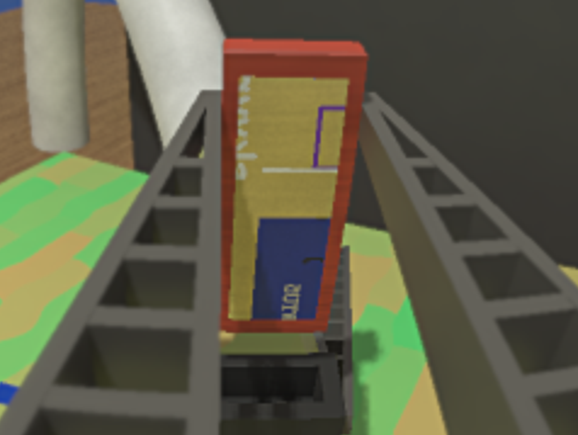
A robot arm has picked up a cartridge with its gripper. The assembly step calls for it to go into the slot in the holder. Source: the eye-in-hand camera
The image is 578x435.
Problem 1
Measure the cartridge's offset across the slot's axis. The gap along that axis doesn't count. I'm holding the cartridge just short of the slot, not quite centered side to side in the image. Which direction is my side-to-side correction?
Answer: Leftward.
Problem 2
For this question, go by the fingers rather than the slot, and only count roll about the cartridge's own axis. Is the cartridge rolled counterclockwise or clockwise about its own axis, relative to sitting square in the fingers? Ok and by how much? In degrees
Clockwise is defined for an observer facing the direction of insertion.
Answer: 0°
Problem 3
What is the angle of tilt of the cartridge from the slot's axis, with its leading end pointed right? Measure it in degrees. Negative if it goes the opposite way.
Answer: 0
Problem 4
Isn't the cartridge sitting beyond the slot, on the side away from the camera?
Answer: Yes
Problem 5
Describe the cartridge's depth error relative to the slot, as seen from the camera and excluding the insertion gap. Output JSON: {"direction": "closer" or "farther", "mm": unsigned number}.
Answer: {"direction": "farther", "mm": 8.6}
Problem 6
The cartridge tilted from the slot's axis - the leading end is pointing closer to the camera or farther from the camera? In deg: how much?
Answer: 0°
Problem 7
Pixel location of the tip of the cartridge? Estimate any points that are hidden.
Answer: (269, 324)
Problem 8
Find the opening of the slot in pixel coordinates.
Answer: (256, 384)
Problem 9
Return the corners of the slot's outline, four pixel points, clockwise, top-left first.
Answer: (191, 365), (318, 365), (324, 401), (189, 401)
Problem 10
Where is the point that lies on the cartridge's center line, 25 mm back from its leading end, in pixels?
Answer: (278, 241)
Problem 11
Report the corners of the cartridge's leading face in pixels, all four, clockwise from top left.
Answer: (216, 316), (320, 317), (323, 332), (216, 332)
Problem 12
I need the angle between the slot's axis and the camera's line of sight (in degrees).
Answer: 40
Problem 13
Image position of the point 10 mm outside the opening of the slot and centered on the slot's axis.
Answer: (259, 356)
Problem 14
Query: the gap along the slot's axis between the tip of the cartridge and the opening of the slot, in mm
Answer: 11.8
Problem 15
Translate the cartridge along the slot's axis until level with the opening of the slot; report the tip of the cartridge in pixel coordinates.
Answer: (266, 358)
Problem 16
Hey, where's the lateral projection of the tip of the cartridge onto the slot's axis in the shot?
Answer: (259, 351)
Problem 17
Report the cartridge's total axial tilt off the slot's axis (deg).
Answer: 0
